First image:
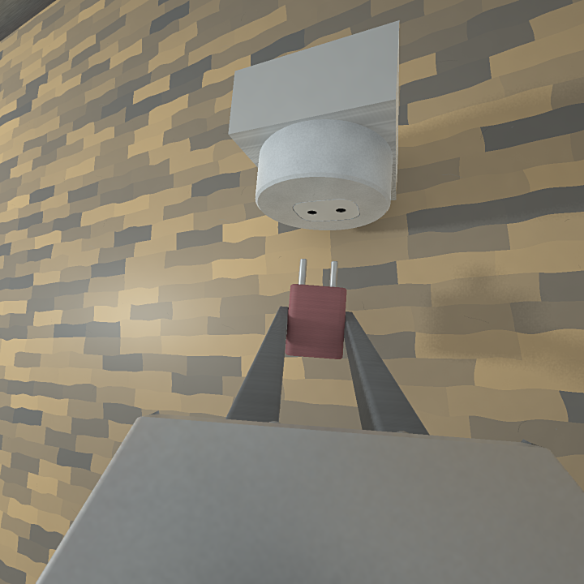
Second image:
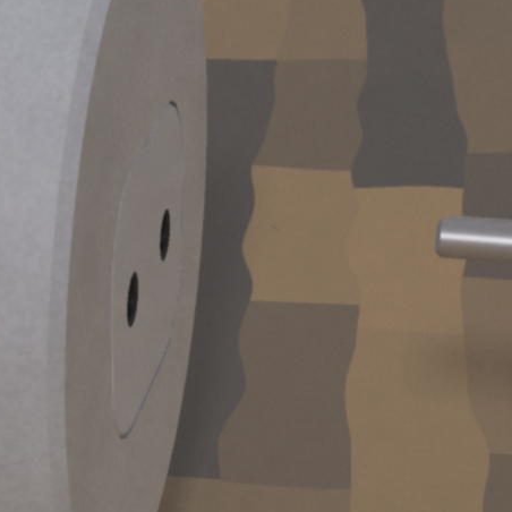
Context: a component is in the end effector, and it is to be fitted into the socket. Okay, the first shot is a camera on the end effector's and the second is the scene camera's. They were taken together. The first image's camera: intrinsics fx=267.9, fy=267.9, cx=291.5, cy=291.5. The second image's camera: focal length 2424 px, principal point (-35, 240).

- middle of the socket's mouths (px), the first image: (326, 211)
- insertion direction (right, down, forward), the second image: [-0.96, -0.08, 0.26]
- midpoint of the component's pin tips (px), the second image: (443, 235)
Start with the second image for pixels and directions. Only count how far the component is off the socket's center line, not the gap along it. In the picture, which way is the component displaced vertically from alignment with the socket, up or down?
Up
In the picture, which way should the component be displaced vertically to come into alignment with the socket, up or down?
Down
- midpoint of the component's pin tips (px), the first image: (319, 260)
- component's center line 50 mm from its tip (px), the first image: (313, 343)
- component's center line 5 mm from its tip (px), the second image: (488, 238)
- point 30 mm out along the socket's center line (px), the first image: (323, 257)
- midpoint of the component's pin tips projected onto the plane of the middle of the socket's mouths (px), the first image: (322, 207)
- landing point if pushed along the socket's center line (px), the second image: (148, 211)
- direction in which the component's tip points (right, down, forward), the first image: [0.08, -0.99, 0.09]
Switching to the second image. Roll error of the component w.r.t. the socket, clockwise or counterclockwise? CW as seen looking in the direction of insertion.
clockwise
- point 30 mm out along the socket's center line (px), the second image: (407, 288)
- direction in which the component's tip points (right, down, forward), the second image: [-0.96, -0.08, 0.26]
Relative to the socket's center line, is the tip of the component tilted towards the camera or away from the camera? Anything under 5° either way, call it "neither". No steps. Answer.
neither
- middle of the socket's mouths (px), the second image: (149, 266)
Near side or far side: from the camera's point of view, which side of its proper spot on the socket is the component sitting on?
Near side
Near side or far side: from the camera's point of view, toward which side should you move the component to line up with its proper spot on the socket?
Far side
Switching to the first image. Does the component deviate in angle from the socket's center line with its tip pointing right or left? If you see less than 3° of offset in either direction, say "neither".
neither
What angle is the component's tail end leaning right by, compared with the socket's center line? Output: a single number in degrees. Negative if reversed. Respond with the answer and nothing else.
0
